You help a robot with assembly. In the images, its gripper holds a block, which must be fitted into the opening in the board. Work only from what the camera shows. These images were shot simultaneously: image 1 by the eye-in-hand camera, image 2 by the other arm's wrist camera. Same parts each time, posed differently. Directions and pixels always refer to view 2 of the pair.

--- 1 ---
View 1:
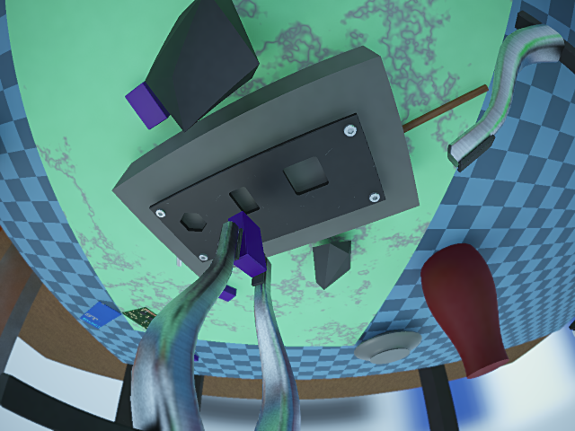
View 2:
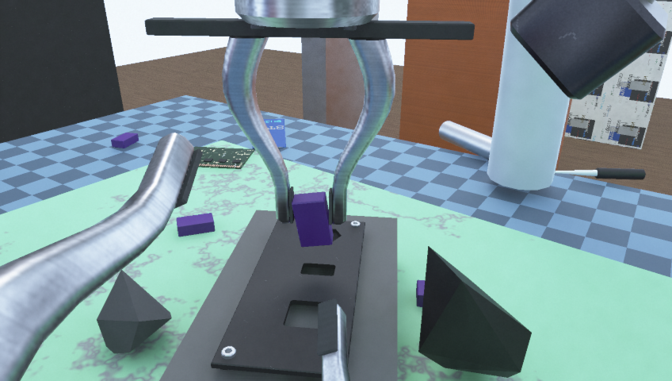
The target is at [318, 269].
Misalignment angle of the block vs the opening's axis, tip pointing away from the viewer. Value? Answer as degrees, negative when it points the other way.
6

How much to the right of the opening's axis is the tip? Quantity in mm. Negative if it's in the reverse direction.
-0.2

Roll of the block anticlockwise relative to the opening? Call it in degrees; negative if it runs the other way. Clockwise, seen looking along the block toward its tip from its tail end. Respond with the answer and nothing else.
3

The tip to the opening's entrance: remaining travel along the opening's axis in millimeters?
17.6 mm

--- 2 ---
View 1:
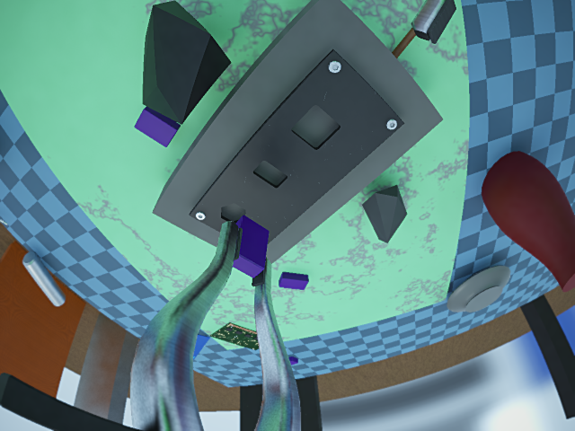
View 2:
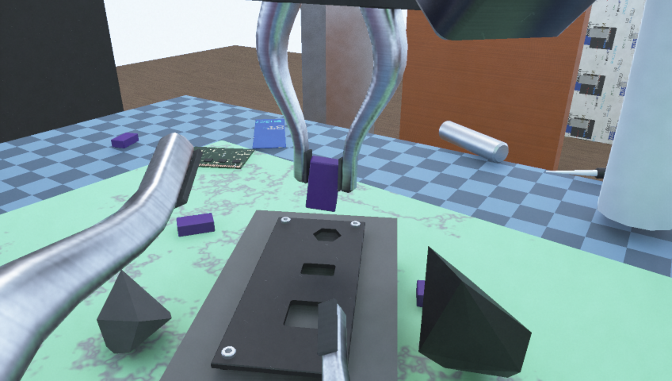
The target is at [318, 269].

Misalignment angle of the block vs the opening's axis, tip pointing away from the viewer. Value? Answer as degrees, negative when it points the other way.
1

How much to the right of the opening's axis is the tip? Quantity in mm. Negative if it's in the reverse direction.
1.7

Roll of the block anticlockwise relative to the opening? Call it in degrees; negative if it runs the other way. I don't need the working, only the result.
2

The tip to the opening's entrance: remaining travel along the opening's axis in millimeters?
27.7 mm

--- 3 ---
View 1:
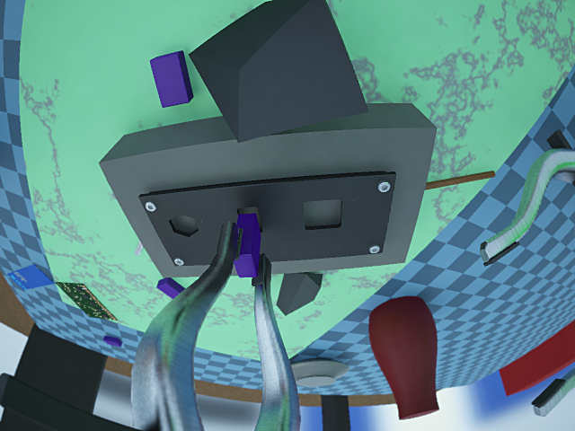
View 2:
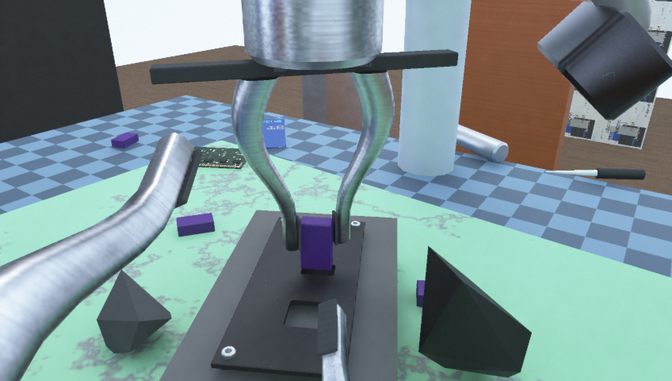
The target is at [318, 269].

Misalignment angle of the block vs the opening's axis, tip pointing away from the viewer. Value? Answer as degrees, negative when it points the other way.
0

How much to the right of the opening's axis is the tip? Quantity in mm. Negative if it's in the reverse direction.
-0.6

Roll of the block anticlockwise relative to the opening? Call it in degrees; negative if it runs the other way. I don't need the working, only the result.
0

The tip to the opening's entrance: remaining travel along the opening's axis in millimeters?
2.3 mm

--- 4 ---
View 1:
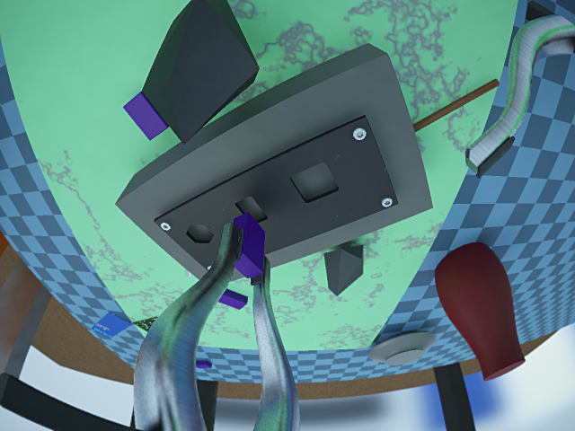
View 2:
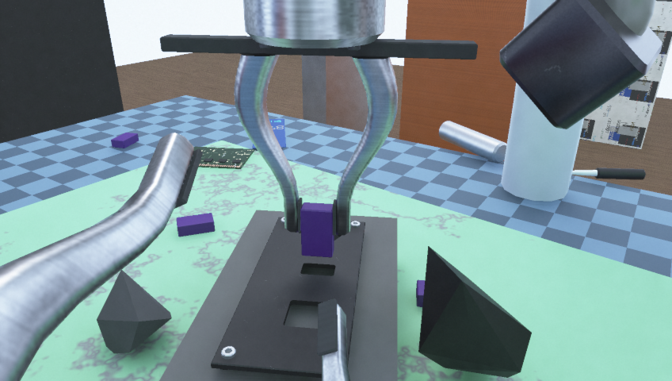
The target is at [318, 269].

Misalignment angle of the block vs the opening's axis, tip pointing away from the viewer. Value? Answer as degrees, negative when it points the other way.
0

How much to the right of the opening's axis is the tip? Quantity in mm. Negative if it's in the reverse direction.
0.0

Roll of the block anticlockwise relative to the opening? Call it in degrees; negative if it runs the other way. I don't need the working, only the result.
0

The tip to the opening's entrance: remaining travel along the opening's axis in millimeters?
9.9 mm

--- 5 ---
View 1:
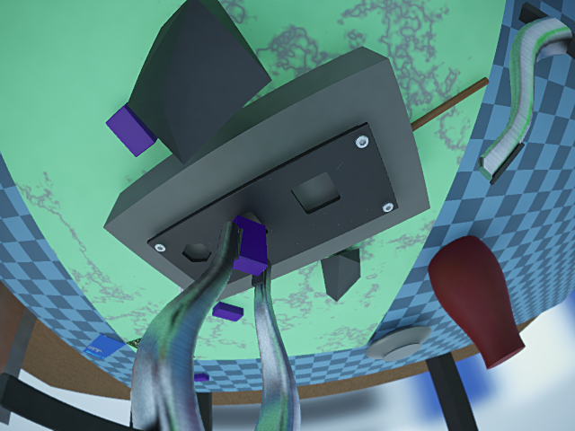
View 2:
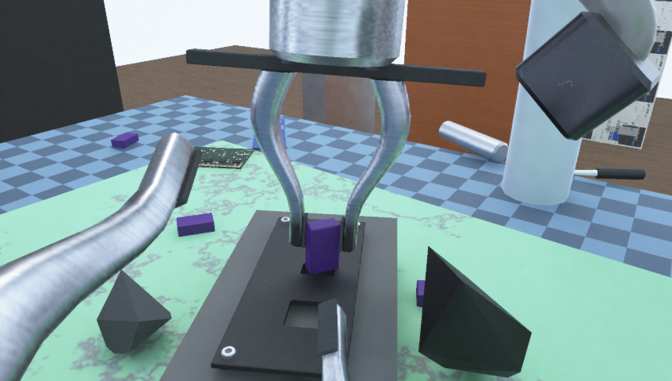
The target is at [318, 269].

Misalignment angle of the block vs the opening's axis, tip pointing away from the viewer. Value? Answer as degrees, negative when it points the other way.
0

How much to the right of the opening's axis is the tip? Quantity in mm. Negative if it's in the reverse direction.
1.8

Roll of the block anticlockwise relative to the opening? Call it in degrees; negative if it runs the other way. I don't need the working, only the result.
29

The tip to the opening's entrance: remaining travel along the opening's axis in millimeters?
0.5 mm

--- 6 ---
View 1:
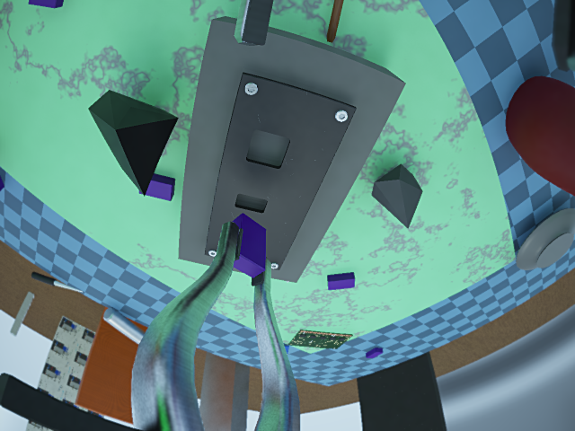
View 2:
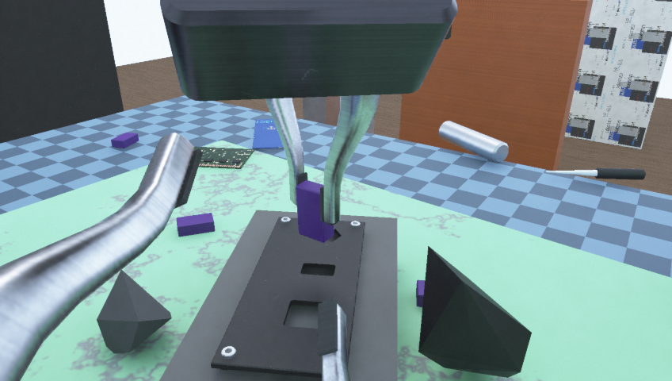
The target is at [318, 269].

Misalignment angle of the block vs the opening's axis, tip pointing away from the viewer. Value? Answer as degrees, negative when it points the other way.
1

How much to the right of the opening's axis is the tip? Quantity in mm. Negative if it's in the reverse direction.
-0.7

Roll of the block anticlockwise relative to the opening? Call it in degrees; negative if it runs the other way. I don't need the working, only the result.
-29

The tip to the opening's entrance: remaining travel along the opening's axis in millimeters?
23.3 mm
